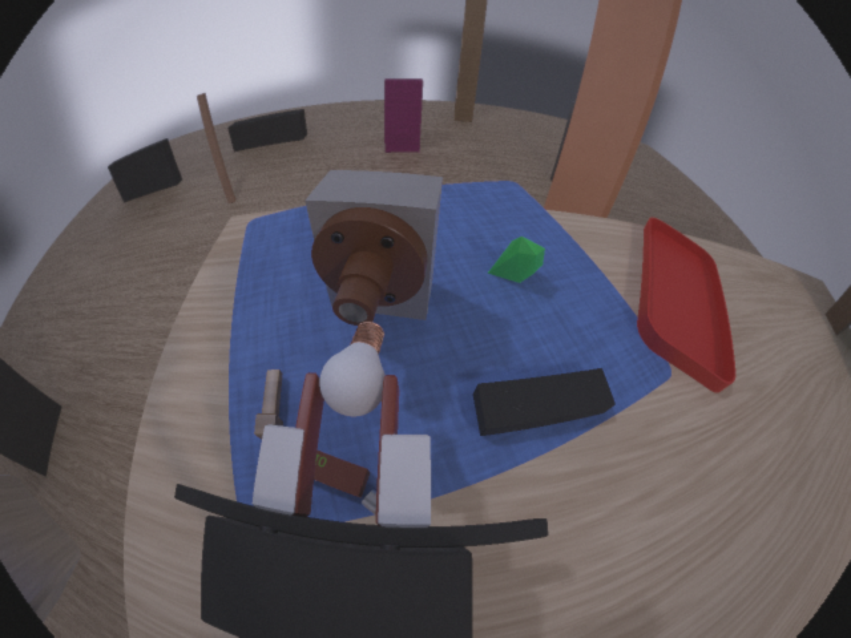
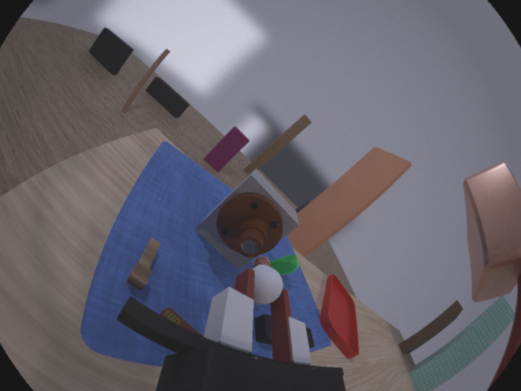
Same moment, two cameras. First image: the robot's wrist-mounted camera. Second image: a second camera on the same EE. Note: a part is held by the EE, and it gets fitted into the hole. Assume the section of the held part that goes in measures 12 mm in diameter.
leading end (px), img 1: [370, 331]
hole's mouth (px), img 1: [352, 312]
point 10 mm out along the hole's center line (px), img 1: [346, 330]
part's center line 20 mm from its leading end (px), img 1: [357, 369]
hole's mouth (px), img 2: [249, 247]
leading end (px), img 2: [261, 262]
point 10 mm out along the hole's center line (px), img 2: [247, 255]
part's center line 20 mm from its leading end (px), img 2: [262, 278]
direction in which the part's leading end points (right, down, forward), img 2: [-0.02, -0.19, 0.98]
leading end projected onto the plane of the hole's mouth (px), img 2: [263, 254]
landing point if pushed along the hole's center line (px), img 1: [376, 311]

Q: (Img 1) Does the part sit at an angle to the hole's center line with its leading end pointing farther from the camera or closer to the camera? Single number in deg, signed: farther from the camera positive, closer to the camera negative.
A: 9

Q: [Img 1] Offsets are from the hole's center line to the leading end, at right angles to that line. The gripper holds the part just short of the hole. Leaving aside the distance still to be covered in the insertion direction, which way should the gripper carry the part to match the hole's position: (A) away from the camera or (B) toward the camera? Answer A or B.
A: A

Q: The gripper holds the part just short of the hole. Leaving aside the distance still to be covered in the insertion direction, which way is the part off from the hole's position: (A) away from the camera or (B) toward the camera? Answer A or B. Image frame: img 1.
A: B

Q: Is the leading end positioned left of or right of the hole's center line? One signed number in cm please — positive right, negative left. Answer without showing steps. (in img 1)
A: 1.0

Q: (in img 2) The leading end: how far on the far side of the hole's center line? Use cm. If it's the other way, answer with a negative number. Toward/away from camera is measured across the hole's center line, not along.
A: 0.4

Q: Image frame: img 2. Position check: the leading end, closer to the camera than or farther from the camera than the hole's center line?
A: farther

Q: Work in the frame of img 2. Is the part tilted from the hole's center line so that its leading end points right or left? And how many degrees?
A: 5° left

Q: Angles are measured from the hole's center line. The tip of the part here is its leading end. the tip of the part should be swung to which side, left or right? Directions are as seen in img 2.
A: right
